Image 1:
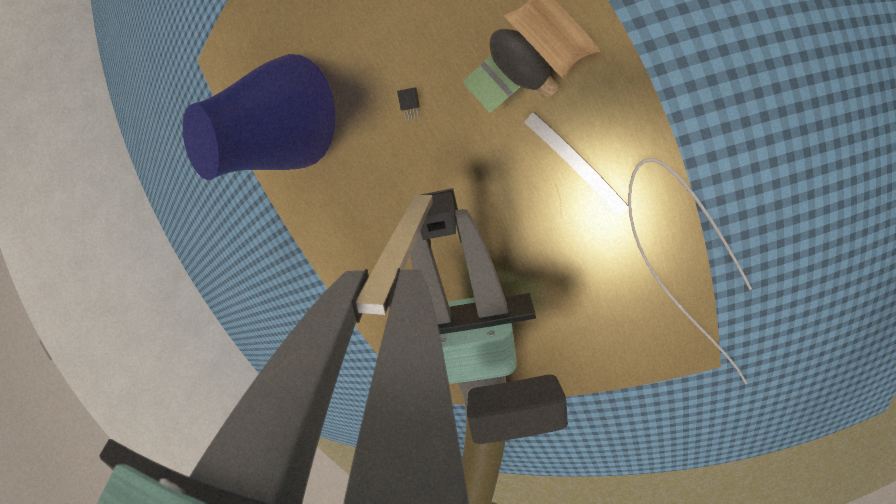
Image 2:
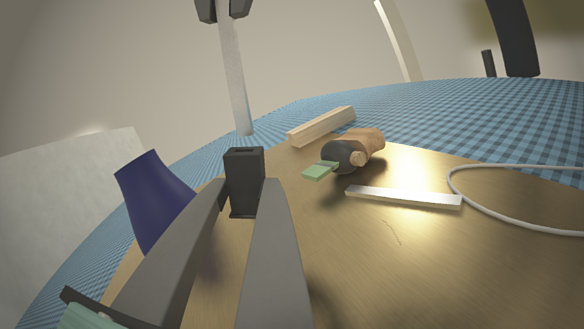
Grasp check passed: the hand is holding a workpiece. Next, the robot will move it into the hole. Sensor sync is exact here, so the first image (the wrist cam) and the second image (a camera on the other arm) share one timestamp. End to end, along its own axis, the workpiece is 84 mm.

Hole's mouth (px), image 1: (436, 226)
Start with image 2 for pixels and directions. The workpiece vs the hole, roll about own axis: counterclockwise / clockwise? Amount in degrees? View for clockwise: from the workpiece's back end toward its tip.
Clockwise, 10°
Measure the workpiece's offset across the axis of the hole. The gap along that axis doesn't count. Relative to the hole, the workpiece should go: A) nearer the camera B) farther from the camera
A
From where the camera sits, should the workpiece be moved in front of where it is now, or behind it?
in front
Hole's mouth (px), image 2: (243, 150)
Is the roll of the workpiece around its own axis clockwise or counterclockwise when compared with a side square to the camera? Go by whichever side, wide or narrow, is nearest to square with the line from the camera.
Clockwise
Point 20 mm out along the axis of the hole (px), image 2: (240, 110)
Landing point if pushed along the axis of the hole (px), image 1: (424, 196)
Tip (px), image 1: (423, 198)
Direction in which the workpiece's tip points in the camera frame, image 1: [0.12, -0.53, 0.84]
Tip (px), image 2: (246, 135)
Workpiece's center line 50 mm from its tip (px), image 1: (398, 249)
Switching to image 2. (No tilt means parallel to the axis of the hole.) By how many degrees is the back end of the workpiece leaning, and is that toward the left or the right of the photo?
7°, toward the left.
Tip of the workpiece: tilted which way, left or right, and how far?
7° to the right
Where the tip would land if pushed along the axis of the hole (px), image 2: (246, 140)
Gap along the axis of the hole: 3 mm
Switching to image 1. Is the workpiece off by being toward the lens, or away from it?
Toward the lens, 15 mm.
